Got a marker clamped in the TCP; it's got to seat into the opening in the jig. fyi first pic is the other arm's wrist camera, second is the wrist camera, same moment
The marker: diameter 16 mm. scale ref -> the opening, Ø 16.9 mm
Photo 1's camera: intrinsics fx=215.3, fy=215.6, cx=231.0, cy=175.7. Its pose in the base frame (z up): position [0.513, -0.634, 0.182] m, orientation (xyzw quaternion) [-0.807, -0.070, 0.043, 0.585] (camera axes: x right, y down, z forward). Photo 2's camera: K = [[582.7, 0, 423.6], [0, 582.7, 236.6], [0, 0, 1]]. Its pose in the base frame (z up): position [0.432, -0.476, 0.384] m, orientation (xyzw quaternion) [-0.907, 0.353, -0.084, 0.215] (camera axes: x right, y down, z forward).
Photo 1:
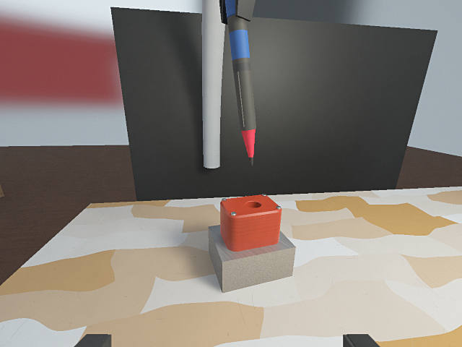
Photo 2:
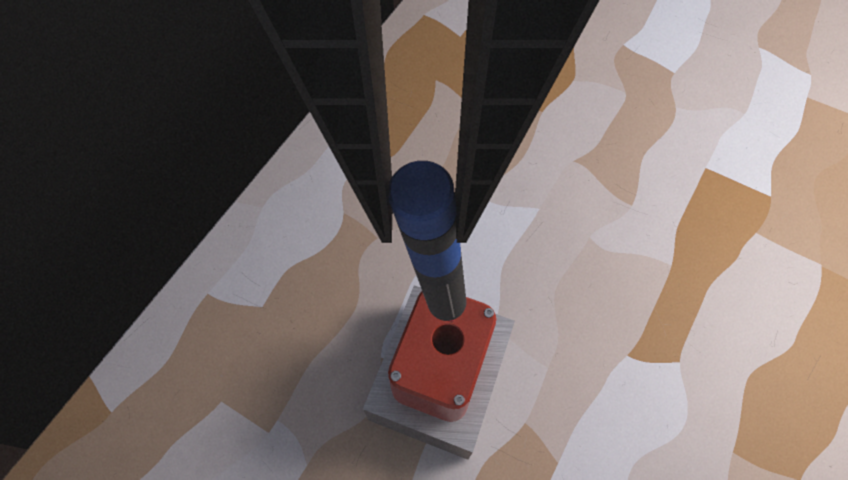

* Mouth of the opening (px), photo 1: [253, 204]
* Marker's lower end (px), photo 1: [251, 165]
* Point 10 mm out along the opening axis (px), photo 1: [253, 195]
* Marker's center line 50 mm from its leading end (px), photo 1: [246, 115]
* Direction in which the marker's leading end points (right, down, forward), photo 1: [0.13, 0.95, 0.30]
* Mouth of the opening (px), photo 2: [447, 339]
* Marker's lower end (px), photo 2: [451, 321]
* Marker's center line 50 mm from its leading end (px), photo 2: [444, 292]
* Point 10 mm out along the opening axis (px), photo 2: [448, 333]
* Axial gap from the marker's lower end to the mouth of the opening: 45.1 mm
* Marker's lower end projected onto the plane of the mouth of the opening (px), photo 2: [447, 348]
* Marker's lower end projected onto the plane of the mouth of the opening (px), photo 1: [250, 205]
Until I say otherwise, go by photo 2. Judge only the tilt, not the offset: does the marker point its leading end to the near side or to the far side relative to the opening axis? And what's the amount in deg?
Far side, 7°
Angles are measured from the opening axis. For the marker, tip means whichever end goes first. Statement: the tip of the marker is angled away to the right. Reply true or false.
true
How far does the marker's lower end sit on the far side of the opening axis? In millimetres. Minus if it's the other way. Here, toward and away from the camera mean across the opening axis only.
-4.9
